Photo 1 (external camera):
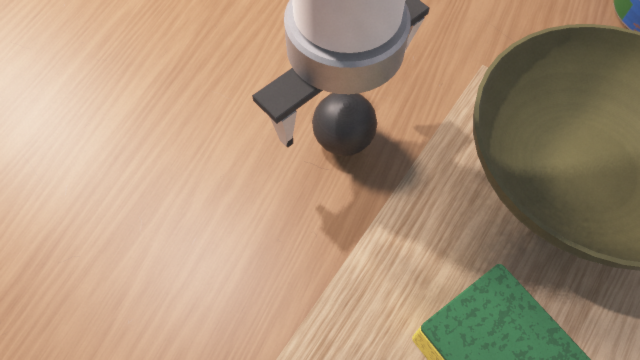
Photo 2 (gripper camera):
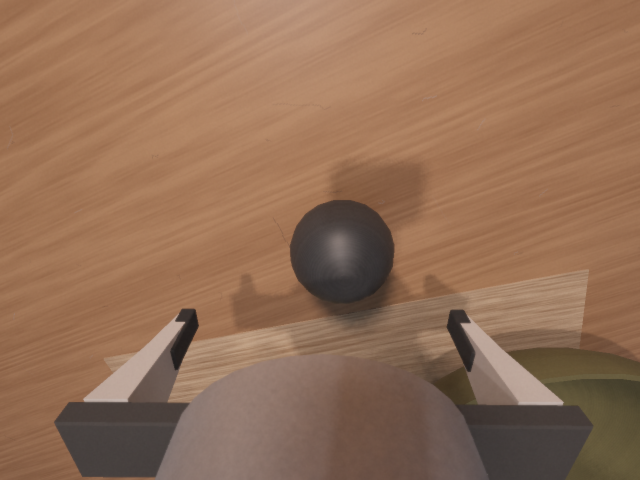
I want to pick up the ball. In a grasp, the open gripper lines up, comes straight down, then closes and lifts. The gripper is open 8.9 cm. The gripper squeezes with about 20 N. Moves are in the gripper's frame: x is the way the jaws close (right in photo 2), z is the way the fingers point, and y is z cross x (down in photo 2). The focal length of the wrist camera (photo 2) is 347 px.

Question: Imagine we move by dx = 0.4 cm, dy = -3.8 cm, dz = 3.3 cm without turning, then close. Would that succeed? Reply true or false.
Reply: false

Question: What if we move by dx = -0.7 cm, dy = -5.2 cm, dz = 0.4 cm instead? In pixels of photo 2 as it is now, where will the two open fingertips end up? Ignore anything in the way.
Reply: [151, 170] and [448, 170]

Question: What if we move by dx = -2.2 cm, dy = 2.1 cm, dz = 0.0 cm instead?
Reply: [149, 360] and [380, 362]

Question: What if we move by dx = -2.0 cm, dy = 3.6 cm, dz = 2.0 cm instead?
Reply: [180, 350] and [376, 351]

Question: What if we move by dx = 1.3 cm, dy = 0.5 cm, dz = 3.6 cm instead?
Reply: [253, 274] and [449, 275]

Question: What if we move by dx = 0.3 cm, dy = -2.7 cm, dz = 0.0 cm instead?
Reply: [193, 251] and [470, 252]

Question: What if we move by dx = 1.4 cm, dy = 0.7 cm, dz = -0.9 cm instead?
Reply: [234, 351] and [495, 353]

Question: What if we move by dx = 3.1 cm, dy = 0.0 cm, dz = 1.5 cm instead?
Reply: [288, 293] and [514, 294]

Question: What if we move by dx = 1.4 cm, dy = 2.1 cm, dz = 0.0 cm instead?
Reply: [243, 361] and [475, 362]
